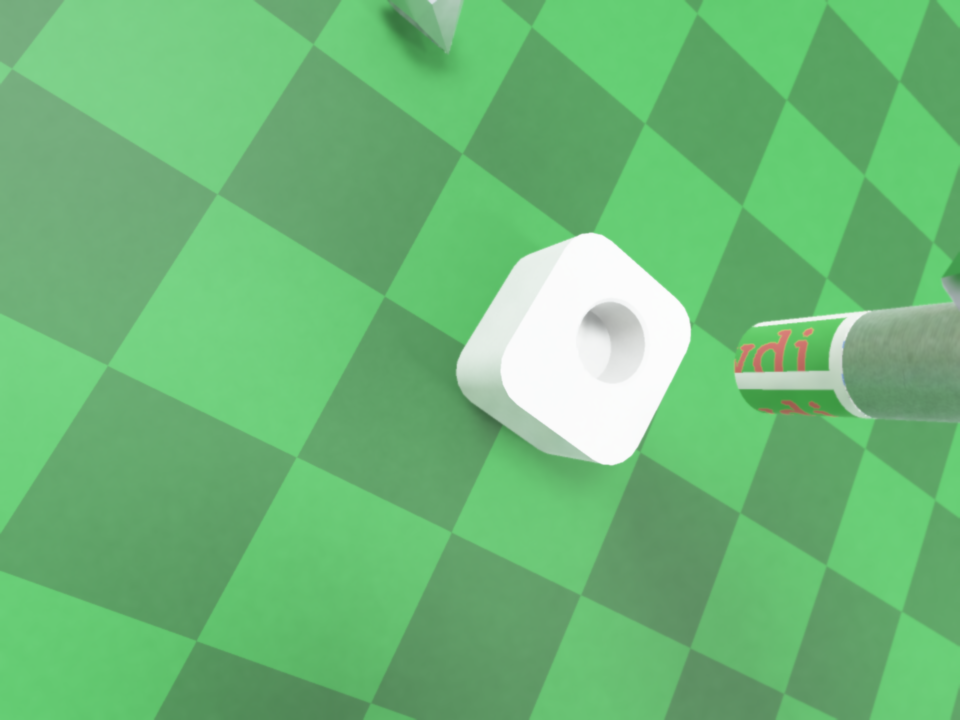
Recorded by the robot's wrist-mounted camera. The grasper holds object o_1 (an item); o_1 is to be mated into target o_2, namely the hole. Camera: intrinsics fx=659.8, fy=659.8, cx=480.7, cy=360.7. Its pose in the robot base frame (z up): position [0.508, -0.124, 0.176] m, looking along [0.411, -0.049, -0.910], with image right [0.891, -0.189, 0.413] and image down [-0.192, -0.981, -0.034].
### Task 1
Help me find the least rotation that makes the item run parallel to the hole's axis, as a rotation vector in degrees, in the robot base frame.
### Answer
[0, 0, 0]
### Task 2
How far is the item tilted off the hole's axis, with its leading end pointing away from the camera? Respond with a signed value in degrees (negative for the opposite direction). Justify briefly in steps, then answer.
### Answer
Leading end at [766, 367]
20 mm back along its center line: [890, 364]
If it were straight, that would be at [890, 364]
The difference has a component of 0.0 px nearer to the camera
At about 5.04 px/mm, that's 0.0 / 5.04 = 0.0 mm
Its rear end leans asin(0.0 / 20) = 0° that way
Answer: 0
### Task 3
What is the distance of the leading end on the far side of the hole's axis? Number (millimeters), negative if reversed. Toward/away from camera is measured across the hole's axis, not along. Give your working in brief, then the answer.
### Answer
Leading end at [766, 367], hole at [614, 342]
Gap along the axis ≈ 32.0 mm
Pushed straight in, it lands at [638, 371]
Its miss has a component of 22.5 px further from the camera
Scale that way ≈ 4.1 px/mm
Offset = 22.5 / 4.1 = 5.5 mm
Answer: 5.5
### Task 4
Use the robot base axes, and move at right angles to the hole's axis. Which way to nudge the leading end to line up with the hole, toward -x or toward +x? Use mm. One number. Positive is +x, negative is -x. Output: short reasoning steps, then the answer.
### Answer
Move toward the bottom of the picture ≈ -6.1 mm, along [-0.14, -0.99, 0.00]
Move further from the camera ≈ -5.5 mm, along [0.99, -0.14, 0.00]
x: -6.1 × -0.14 + -5.5 × 0.99 = -4.6 mm
Answer: -4.6
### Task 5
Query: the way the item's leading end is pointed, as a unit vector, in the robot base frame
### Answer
[0.00, 0.00, -1.00]
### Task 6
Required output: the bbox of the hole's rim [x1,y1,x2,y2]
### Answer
[578, 301, 647, 383]
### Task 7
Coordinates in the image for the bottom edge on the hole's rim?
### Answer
[616, 383]
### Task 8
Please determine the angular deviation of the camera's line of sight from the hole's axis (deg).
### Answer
36
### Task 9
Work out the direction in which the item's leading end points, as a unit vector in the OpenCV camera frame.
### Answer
[-0.41, 0.03, 0.91]
